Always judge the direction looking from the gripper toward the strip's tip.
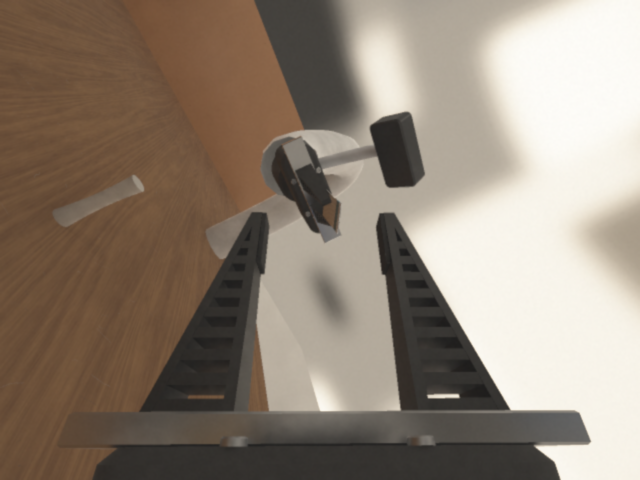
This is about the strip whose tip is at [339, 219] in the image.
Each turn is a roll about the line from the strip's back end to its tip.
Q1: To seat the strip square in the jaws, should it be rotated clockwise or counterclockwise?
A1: clockwise
